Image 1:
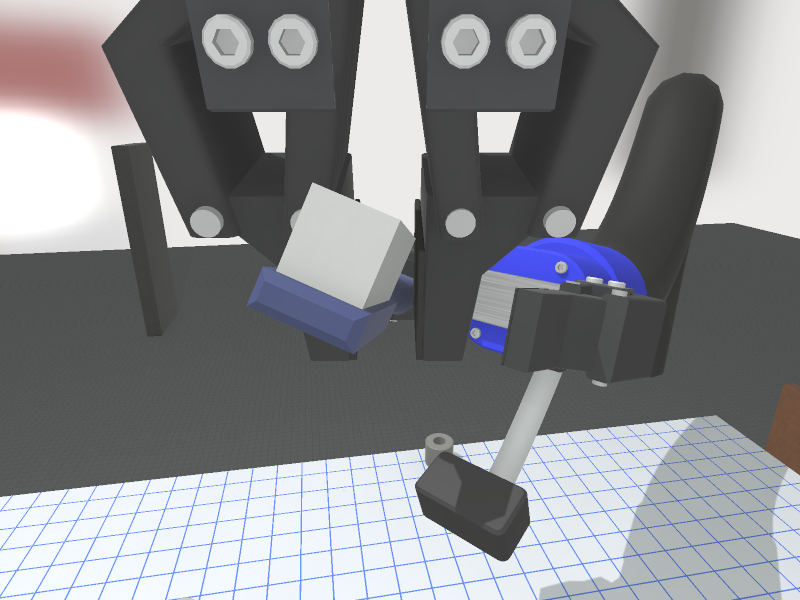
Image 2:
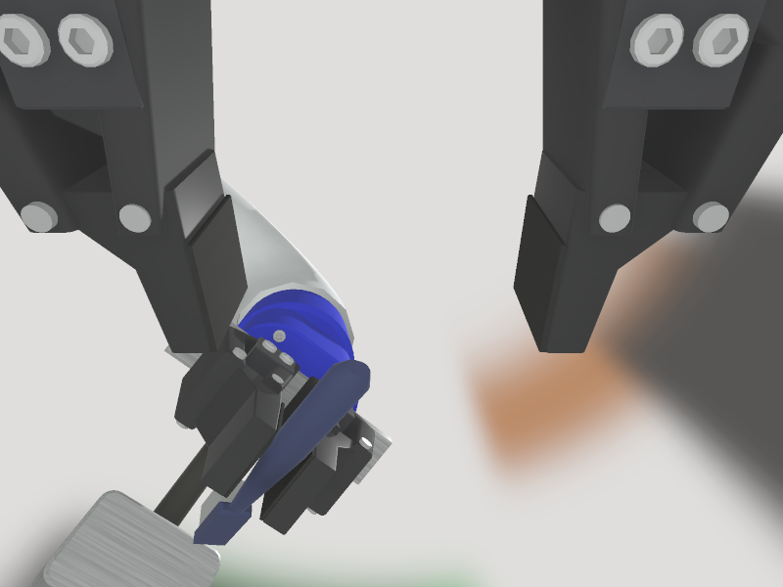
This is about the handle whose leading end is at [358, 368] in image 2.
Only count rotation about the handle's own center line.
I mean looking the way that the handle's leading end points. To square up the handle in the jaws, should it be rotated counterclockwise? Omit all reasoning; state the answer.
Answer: yes
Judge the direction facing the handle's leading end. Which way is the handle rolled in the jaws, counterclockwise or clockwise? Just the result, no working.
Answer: counterclockwise
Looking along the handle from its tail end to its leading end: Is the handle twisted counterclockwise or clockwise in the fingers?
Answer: clockwise
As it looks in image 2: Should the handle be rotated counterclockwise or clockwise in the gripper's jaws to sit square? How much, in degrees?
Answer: clockwise, 23.5 deg
